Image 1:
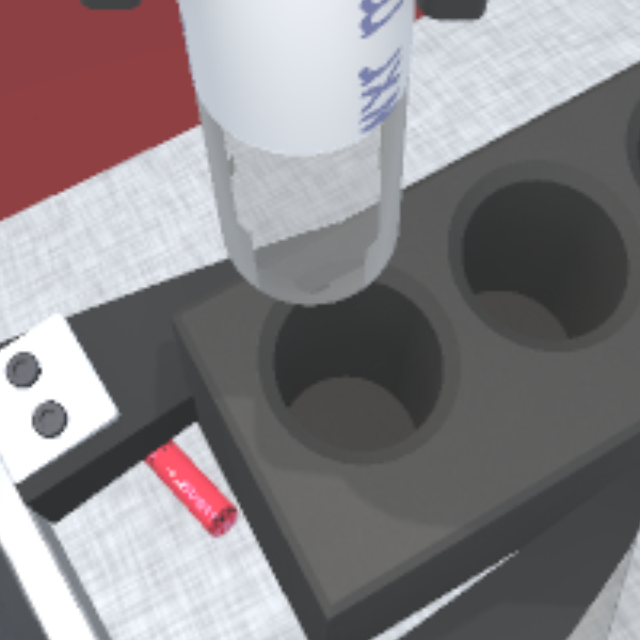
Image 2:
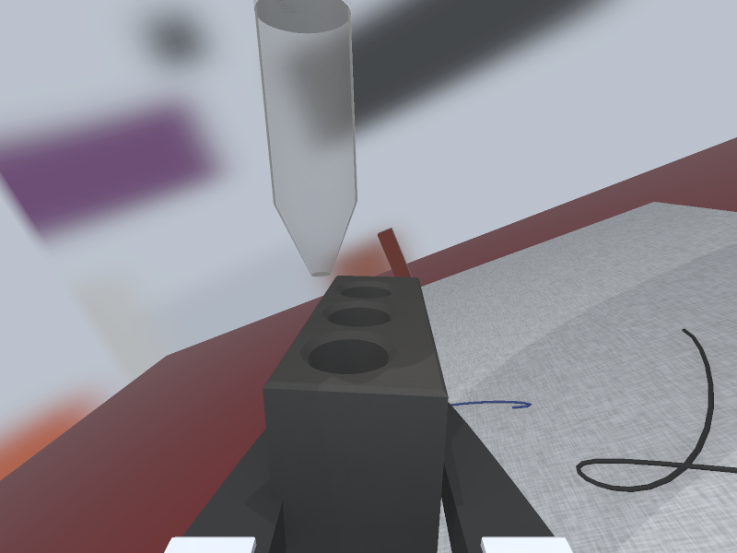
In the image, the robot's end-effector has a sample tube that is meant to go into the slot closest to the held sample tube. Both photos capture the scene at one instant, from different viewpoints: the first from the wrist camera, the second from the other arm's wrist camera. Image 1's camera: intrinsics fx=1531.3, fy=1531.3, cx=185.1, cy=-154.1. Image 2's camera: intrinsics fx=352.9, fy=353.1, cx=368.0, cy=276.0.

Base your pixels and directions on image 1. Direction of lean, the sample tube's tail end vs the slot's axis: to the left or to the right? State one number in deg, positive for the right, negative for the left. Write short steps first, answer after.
Tip at [312, 273]
50 mm back along its center line: [300, 69]
If it were straight, that would be at [316, 83]
The difference has a component of 16.9 px to the left
At about 11.66 px/mm, that's 16.9 / 11.66 = 1.4 mm
Its tail end leans asin(1.4 / 50) = 2° that way, so its tip points to the right
So: -2
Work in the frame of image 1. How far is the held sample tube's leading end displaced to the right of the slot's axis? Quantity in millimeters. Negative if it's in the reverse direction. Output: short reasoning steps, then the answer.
Tip at [312, 273], slot at [358, 358]
Gap along the axis ≈ 20.7 mm
Pushed straight in, it lands at [311, 327]
Its miss has a component of 49.7 px to the left
Scale that way ≈ 8.17 px/mm
Offset = 49.7 / 8.17 = 6.1 mm
So: -6.1
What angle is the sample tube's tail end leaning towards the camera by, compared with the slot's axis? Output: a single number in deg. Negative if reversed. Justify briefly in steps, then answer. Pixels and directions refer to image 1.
If it were straight, the sample tube would be seen about 18° from end-on
It's seen about 20° from end-on
Its tail end leans 20 - 18 = 2° further from the camera, so its tip points nearer to the camera
So: -2
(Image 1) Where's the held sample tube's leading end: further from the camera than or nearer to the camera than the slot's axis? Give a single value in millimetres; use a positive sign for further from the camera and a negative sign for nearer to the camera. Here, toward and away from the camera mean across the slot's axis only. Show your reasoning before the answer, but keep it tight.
Image 1: tip at [312, 273], slot at [358, 358]
Image 2: tip at [321, 274], slot at [348, 349]
Let g be the gap along the axis, d the offset away from image 1's camera, and s the offset to the right in image 1
s ≈ -6.1 mm
In image 1 it looks 8.2 mm out along the axis: 0.27 g + 0.96 d + 0.05 s = 8.2
In image 2 it looks 17.5 mm out along the axis: 0.9 g + 0.29 d + 0.33 s = 17.5
Solving: g = 20.7 mm, d = 3.0 mm
So: +3.0
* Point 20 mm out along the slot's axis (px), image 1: [364, 308]
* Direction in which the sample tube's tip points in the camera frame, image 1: [0.09, 0.58, 0.81]
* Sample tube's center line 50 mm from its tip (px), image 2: [304, 32]
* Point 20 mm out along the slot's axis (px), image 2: [348, 274]
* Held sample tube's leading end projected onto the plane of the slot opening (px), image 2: [323, 354]
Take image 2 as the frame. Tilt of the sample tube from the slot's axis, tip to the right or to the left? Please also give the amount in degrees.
Right, 2 degrees
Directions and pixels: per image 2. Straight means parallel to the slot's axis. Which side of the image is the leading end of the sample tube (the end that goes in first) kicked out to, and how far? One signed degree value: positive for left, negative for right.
-2°
